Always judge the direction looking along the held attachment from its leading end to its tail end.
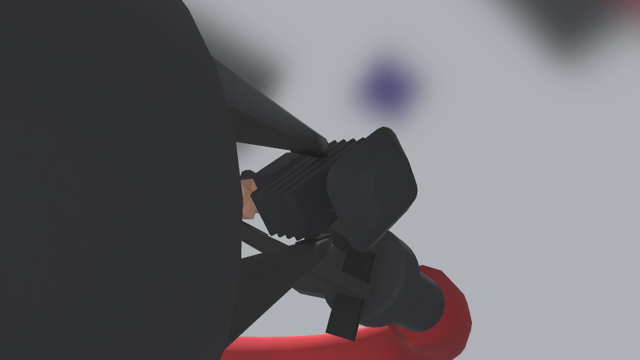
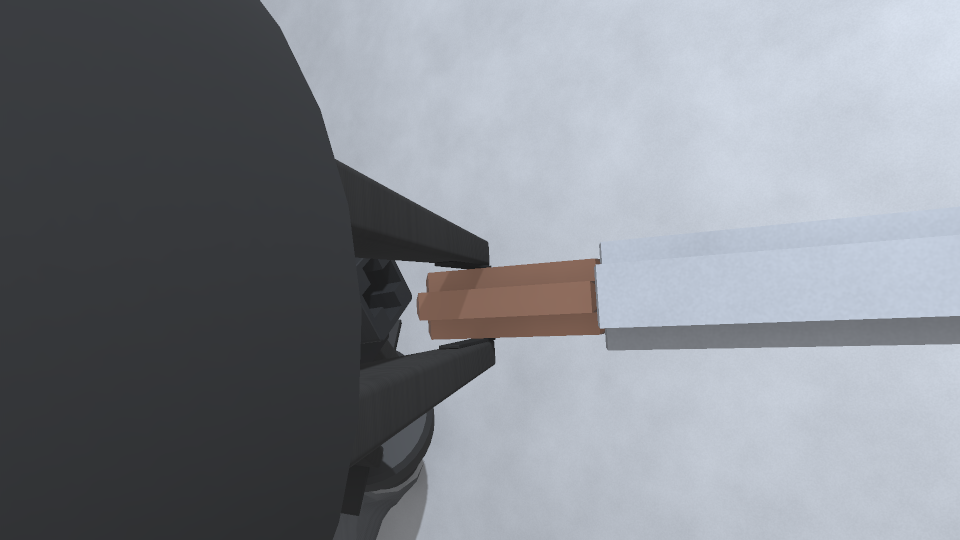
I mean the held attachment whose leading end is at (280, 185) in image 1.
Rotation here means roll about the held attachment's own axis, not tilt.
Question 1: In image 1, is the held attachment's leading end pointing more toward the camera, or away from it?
Away
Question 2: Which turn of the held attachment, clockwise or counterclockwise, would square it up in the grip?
Counterclockwise
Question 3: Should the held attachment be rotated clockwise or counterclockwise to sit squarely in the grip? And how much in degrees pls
29° counterclockwise
